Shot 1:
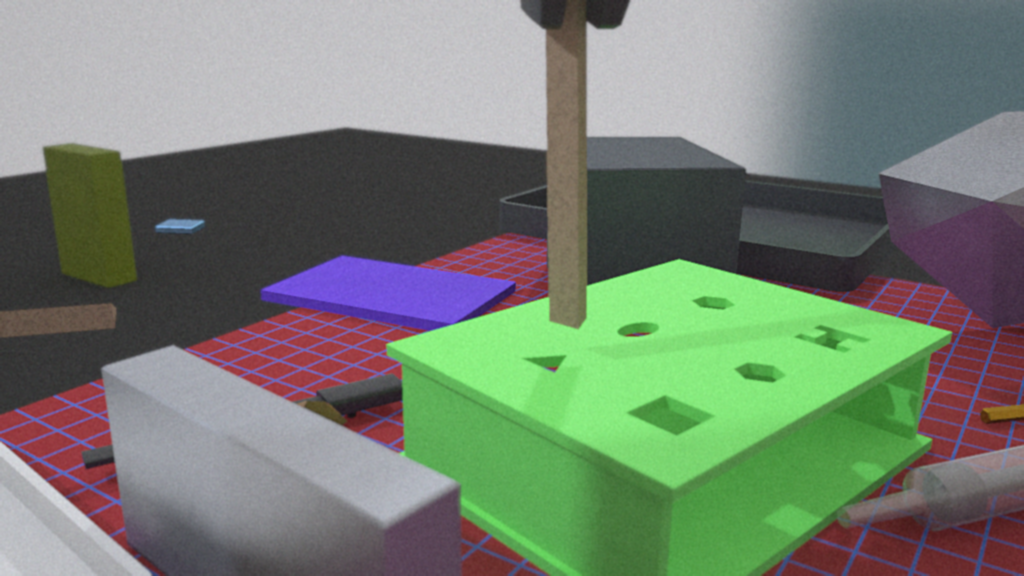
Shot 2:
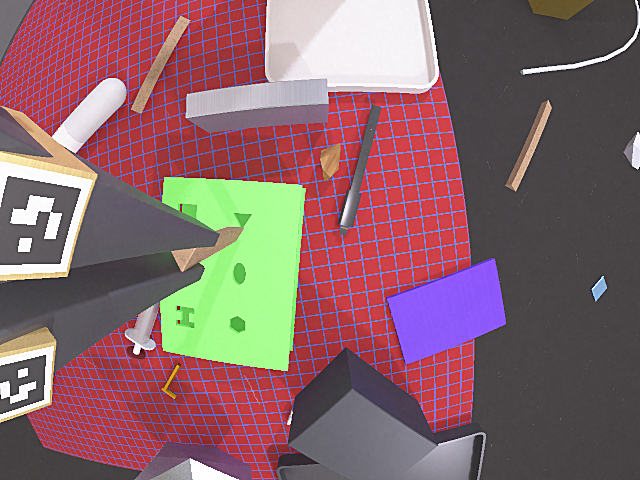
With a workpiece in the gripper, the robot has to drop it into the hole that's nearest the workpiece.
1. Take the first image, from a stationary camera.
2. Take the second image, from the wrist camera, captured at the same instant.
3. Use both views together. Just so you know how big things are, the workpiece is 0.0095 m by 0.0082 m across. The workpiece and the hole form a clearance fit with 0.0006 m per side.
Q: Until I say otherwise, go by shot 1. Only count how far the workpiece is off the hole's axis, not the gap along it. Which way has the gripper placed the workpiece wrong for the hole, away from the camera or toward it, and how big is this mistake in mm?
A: Away from the camera, 4.4 mm.
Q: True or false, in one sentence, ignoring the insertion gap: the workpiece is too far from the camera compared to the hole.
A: True, it is too far from the camera.
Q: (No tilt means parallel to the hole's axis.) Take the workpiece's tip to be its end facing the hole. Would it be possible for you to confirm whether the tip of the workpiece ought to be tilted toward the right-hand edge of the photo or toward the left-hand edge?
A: It ought to be tilted toward the left-hand edge.
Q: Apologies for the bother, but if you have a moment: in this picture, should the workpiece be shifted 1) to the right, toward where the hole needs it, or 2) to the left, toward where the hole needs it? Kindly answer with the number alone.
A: 2
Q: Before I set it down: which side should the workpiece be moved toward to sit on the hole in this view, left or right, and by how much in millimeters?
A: Left, 5.3 millimeters
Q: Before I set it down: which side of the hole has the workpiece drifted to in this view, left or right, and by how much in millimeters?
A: Right, 5.3 millimeters
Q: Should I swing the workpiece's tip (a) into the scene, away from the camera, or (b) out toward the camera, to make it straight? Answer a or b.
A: a
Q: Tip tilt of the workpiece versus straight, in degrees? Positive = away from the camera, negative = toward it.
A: -3°
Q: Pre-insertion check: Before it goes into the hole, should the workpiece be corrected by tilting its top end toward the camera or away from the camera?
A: Its top end should be tilted 3° toward the camera.
